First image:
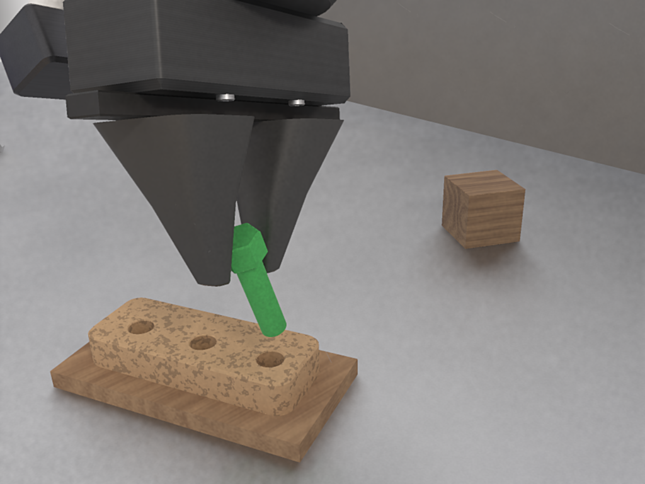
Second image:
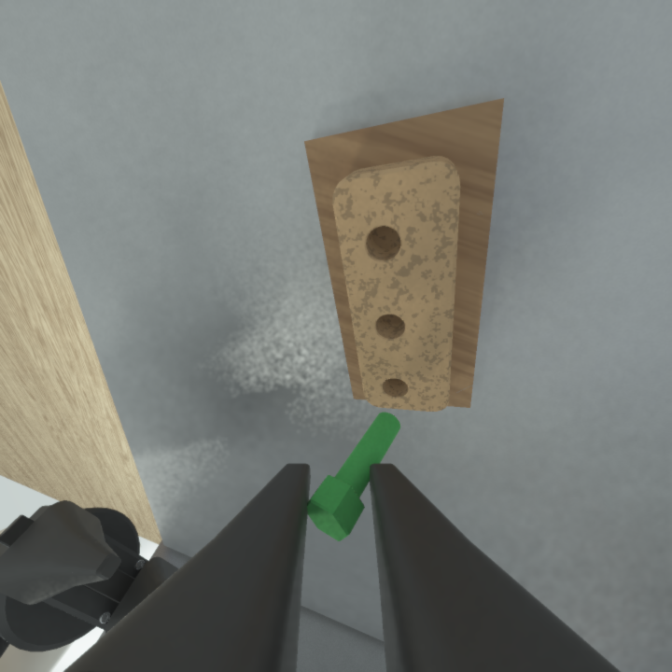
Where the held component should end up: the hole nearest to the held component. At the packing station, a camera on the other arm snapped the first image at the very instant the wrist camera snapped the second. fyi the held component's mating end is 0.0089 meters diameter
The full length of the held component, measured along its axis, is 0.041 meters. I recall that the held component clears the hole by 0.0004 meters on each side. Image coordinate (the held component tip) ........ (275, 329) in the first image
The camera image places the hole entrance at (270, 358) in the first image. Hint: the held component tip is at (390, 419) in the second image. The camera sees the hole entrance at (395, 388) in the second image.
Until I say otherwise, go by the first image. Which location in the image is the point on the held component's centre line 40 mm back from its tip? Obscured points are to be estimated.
(237, 240)
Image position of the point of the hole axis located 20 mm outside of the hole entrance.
(266, 309)
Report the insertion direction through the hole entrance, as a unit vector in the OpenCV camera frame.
[0.02, 0.90, 0.43]
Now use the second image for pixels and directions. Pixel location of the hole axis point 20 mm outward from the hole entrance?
(388, 431)
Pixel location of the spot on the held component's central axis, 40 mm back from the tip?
(327, 517)
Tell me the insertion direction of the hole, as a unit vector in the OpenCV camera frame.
[0.27, -0.58, 0.77]
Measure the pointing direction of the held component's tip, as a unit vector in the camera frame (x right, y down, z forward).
[0.55, -0.46, 0.70]
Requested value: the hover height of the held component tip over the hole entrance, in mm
13 mm
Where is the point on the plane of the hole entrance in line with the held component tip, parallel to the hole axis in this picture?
(394, 394)
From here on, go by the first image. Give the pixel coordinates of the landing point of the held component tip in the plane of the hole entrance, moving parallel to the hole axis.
(277, 361)
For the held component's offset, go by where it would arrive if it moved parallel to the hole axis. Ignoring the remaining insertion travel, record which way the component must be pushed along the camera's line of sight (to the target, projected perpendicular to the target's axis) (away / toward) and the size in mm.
Away, 2 mm
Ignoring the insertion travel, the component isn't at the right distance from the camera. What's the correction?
Move it farther from the camera.
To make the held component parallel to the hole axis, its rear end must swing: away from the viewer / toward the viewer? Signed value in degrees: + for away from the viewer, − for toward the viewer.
12
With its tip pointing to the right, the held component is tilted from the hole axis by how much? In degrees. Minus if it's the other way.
14
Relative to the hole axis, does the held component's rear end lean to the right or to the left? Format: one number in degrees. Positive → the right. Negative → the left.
-14
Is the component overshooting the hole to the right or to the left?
right
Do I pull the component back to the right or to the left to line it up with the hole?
left
